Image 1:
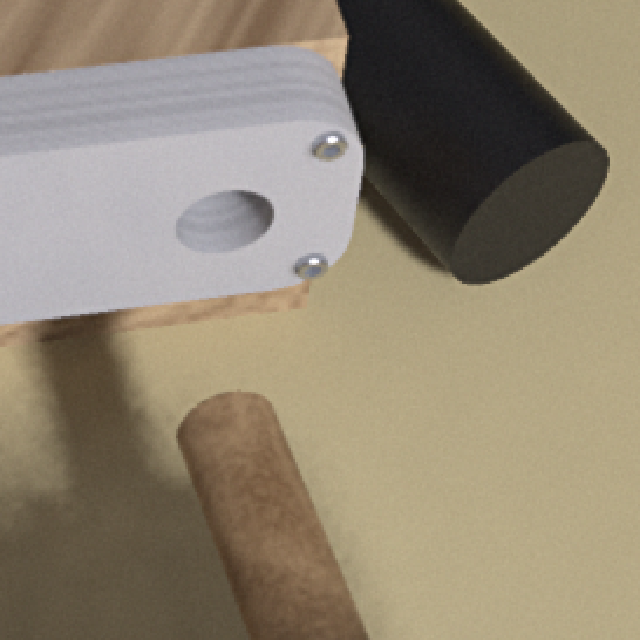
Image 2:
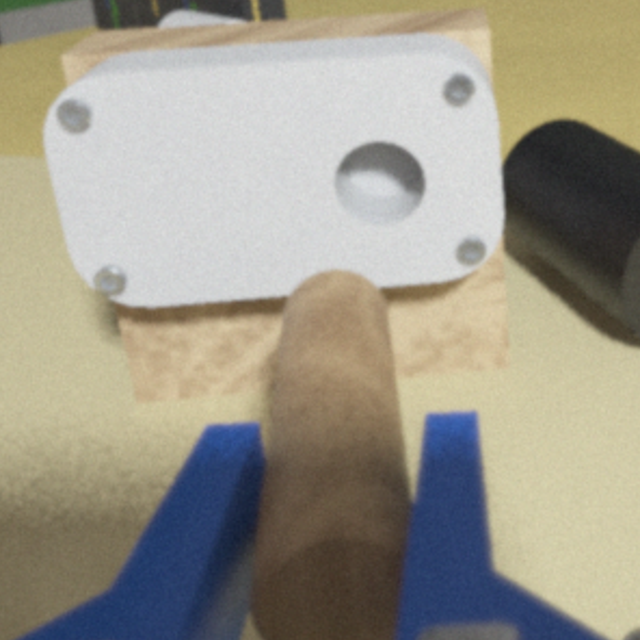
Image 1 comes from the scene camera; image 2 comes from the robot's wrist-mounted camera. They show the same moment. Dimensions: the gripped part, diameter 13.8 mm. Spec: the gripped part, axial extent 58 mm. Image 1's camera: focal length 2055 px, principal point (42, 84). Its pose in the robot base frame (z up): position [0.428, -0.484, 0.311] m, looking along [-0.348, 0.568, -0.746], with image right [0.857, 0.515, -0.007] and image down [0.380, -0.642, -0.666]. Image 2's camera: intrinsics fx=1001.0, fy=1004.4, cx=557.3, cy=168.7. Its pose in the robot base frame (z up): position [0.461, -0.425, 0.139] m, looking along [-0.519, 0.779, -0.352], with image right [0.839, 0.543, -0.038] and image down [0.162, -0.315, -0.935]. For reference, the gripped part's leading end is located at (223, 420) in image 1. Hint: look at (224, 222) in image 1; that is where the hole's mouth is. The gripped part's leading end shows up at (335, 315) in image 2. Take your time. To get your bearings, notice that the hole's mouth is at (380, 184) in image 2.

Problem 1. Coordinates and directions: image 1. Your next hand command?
Tilt the gripped part's tail end 7 degrees left and 3 degrees away from the camera, pivoting on its leading end. Move the gripped part 7 mm right and 7 mm toward the camera. Then guide it straight in.
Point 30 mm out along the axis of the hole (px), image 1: (272, 400)
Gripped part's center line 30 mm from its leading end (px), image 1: (297, 608)
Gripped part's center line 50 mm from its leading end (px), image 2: (337, 543)
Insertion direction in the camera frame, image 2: [-0.12, -0.35, 0.93]
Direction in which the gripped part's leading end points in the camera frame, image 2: [-0.21, -0.26, 0.94]
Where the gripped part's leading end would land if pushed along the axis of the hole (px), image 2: (351, 233)
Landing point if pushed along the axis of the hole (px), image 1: (184, 261)

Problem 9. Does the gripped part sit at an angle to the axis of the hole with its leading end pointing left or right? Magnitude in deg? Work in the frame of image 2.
Left, 4 degrees

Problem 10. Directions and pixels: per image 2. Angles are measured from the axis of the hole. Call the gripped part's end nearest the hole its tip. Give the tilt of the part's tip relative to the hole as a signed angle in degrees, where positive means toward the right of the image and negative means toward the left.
-4°
